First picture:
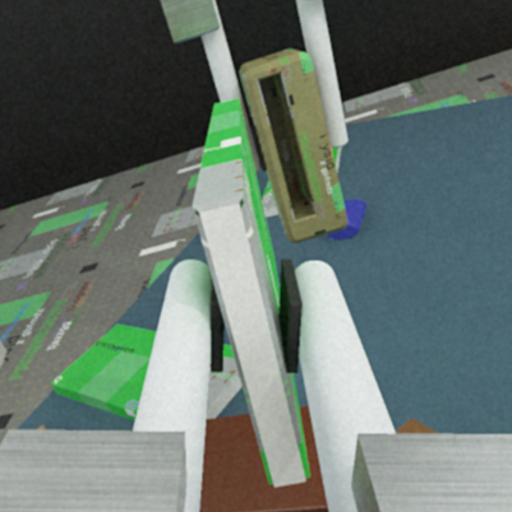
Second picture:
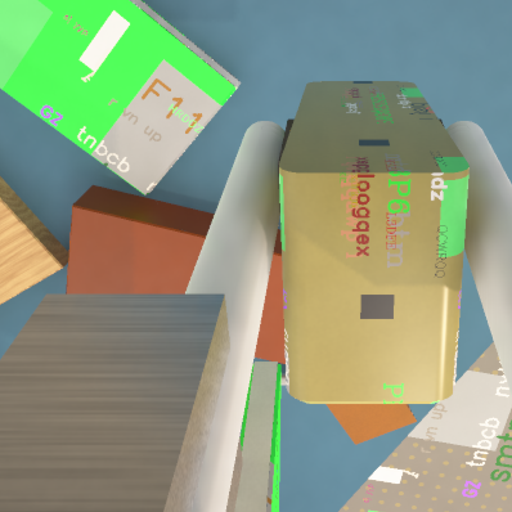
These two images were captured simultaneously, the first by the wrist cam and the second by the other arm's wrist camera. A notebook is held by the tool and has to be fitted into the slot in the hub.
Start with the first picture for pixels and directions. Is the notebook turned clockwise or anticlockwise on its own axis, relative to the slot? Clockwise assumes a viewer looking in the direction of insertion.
clockwise

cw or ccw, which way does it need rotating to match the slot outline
ccw

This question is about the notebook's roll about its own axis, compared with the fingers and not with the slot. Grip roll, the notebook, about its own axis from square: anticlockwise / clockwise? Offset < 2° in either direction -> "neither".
anticlockwise

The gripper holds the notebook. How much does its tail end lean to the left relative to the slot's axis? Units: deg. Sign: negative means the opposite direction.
2

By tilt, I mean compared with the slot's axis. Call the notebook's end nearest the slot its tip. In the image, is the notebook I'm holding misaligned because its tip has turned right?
Yes

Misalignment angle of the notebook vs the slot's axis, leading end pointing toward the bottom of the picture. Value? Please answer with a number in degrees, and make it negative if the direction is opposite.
-1

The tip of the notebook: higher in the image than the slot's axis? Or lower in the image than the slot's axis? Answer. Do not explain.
lower

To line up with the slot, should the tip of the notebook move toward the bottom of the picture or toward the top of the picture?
up
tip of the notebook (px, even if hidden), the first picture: (246, 184)
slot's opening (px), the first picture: (288, 150)
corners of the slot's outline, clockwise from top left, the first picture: (258, 80), (280, 73), (315, 214), (295, 220)
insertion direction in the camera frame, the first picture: [-0.03, -0.42, 0.91]
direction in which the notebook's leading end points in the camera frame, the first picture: [0.01, -0.43, 0.90]
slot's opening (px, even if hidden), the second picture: (345, 299)
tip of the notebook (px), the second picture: (257, 441)
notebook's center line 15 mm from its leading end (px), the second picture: (257, 492)
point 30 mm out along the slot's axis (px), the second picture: (345, 415)
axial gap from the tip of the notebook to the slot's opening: 36.5 mm
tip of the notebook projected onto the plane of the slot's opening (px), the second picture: (250, 302)
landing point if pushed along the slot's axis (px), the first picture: (240, 163)

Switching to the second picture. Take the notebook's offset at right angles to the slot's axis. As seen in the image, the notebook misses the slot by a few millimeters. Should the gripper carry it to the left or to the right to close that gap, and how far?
To the right, 20.5 mm

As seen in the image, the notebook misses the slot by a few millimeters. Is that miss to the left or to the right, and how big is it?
To the left, 20.5 mm
